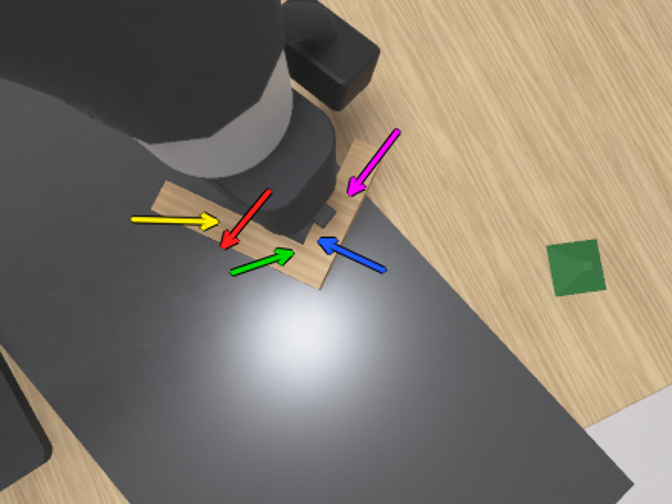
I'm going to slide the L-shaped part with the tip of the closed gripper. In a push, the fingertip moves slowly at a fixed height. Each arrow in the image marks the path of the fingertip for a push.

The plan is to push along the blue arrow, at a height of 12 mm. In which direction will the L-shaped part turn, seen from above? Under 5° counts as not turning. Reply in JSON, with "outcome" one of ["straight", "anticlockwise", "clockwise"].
{"outcome": "straight"}
